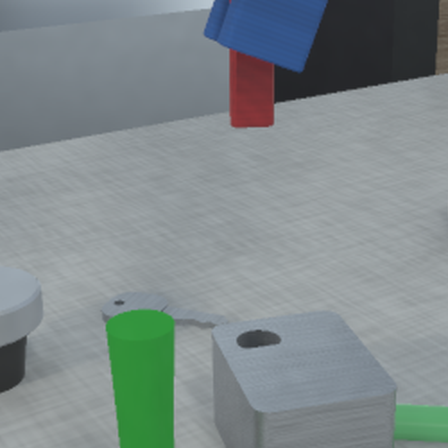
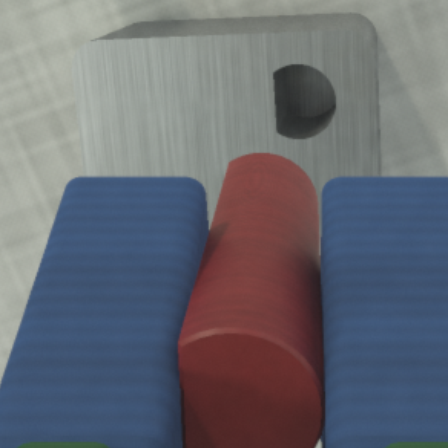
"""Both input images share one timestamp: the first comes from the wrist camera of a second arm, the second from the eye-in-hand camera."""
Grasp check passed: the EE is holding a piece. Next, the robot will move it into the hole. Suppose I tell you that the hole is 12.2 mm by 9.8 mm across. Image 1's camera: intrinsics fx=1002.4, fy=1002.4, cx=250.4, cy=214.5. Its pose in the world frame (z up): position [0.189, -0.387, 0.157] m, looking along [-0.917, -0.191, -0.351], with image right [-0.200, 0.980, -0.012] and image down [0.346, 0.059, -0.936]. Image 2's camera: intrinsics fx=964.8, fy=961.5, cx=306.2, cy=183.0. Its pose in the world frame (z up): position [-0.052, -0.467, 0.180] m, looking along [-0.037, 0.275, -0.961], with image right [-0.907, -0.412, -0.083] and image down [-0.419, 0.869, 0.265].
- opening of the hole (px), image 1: (258,340)
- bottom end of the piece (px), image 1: (251,125)
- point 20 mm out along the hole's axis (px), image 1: (257,273)
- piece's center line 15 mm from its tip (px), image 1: (251,65)
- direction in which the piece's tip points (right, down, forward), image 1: [0.00, 0.96, 0.27]
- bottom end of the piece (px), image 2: (262,205)
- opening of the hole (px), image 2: (298,102)
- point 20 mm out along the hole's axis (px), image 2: (284,128)
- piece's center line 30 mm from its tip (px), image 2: (243,342)
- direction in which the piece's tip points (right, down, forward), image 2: [0.00, -0.30, 0.96]
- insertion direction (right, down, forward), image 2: [0.08, -0.26, 0.96]
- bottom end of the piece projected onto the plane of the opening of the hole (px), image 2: (310,97)
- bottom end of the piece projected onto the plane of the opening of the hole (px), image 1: (254,337)
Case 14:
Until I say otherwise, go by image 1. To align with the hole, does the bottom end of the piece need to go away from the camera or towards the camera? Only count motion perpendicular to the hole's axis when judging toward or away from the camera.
towards
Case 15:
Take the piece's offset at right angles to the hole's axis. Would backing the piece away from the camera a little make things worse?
Yes
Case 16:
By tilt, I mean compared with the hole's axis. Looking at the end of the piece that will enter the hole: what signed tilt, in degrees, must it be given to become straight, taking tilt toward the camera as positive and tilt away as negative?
-5°
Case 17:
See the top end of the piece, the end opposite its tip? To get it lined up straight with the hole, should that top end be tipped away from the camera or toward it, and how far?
Toward the camera, 5 degrees.
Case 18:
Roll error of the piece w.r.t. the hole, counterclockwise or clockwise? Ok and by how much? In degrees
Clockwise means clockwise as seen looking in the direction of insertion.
clockwise, 3 degrees
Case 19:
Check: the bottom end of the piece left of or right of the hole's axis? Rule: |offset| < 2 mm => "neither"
neither
